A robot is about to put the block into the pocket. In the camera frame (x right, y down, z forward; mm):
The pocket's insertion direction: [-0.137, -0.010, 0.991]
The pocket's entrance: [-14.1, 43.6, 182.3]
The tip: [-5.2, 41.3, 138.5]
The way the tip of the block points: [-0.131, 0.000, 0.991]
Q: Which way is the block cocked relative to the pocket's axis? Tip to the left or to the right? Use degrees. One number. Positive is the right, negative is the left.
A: 0

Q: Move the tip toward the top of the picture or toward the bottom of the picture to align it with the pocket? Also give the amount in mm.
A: 2.7 mm down

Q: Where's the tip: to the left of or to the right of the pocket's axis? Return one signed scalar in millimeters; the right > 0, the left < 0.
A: 2.8

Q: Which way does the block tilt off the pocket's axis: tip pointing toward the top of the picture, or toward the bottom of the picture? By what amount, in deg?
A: 1° down
